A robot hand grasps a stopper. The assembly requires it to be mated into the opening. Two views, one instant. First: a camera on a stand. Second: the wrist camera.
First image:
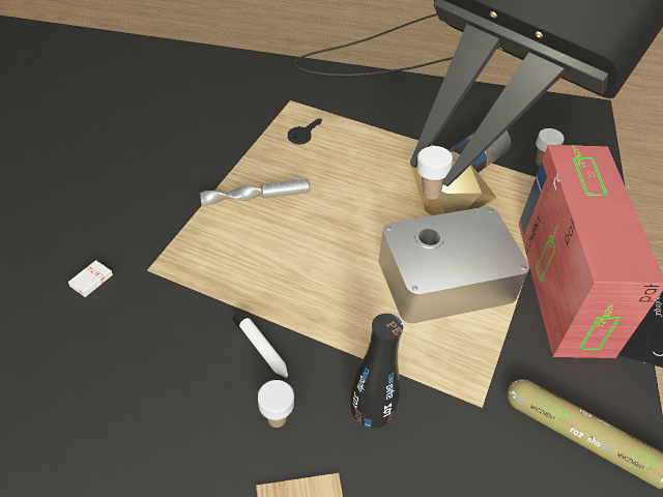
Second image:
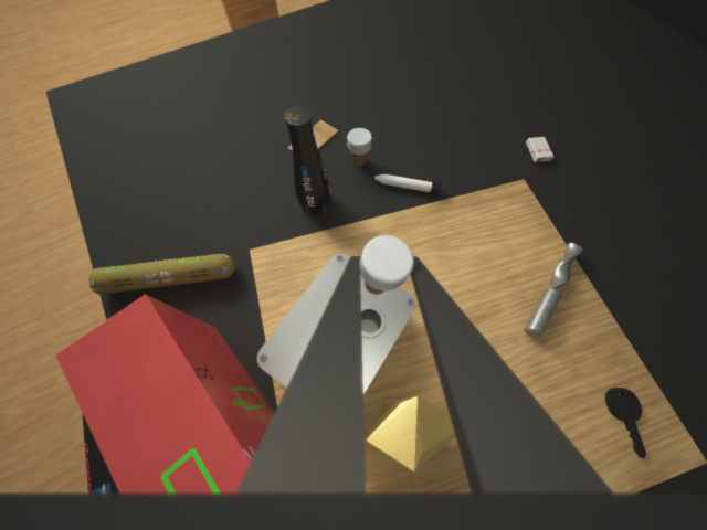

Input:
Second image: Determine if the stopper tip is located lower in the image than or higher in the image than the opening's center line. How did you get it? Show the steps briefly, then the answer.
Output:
Tip at (375, 283), opening at (369, 321)
Gap along the axis ≈ 52.1 mm
Pushed straight in, it lands at (370, 308)
Its miss has a component of 12.6 px up in the image
Scale that way ≈ 1.43 px/mm
Offset = 12.6 / 1.43 = 8.8 mm
Answer: higher
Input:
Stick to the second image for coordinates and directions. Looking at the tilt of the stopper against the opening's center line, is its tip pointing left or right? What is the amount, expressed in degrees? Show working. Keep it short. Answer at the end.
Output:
Tip at (375, 283)
30 mm back along its center line: (387, 260)
If it were straight, that would be at (380, 261)
The difference has a component of 7.0 px right
At about 2.23 px/mm, that's 7.0 / 2.23 = 3.1 mm
Its top leans asin(3.1 / 30) = 6° that way, so its tip points left
Answer: left, 6°
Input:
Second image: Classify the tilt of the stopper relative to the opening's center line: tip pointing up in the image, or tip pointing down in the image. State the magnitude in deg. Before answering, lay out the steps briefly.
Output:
Tip at (375, 283)
30 mm back along its center line: (387, 260)
If it were straight, that would be at (380, 261)
The difference has a component of 0.6 px up in the image
At about 2.04 px/mm, that's 0.6 / 2.04 = 0.3 mm
Its top leans asin(0.3 / 30) = 1° that way, so its tip points down in the image
Answer: down, 1°
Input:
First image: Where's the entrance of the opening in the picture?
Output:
(429, 237)
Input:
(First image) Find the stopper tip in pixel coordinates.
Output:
(431, 193)
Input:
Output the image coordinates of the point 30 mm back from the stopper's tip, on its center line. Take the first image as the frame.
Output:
(434, 159)
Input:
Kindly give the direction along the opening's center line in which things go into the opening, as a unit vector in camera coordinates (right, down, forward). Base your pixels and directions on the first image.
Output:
[-0.04, 0.66, 0.75]
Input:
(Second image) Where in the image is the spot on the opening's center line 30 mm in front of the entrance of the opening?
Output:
(371, 310)
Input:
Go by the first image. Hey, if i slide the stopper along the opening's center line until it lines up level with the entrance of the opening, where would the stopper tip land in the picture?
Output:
(421, 242)
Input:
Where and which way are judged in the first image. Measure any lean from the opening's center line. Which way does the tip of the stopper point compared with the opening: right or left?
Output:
Right
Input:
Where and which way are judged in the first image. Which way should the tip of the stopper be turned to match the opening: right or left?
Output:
Left
